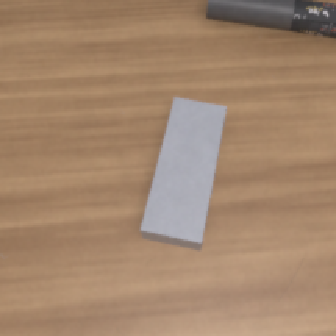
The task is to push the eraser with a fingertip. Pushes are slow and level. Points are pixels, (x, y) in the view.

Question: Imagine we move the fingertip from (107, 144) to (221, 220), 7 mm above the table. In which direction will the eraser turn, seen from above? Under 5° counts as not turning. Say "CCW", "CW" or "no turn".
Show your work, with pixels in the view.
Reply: In the view, it goes mostly right.
The center of mass is at (186, 169).
The push's line passes below the center of mass.
Pushing right, below the center of mass, turns it counterclockwise.
Answer: CCW
